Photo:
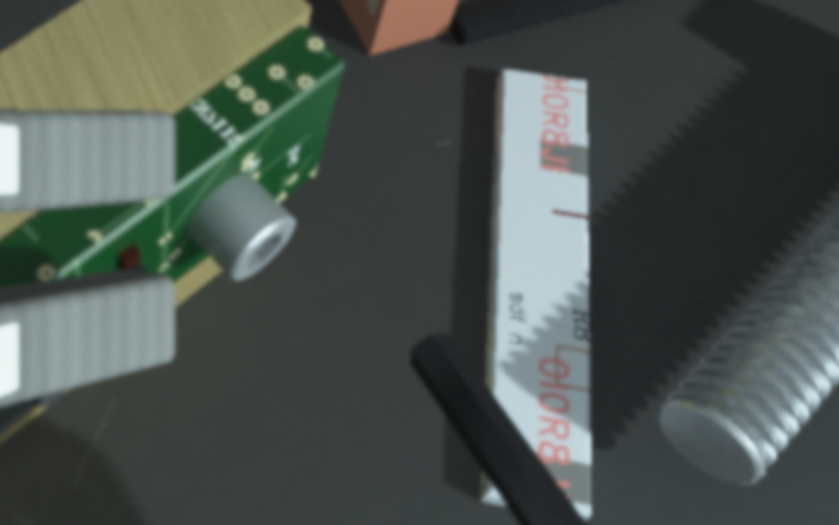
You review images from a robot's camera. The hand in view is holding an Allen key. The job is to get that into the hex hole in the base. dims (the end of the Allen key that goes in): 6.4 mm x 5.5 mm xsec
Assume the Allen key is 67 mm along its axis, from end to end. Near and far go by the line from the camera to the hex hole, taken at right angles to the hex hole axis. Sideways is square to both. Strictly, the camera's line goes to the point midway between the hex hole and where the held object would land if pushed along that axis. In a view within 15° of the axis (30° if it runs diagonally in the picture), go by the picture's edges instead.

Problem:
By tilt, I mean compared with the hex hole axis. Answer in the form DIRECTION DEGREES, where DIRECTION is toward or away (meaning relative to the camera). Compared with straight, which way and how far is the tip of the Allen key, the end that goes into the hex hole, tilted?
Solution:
away 20.0
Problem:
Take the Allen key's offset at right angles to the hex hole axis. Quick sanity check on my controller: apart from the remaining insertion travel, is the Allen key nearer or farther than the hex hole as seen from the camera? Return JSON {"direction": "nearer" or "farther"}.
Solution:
{"direction": "farther"}
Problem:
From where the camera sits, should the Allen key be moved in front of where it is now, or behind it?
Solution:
in front
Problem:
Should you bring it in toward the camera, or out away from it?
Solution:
In toward the camera
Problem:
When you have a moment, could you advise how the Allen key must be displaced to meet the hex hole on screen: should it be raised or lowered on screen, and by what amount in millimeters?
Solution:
Lowered, 6 mm
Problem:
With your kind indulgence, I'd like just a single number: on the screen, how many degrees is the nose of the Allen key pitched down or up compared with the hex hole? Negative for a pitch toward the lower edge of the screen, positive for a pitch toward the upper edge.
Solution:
+10.3°
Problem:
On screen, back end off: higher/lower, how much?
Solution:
Lower, 10.3°
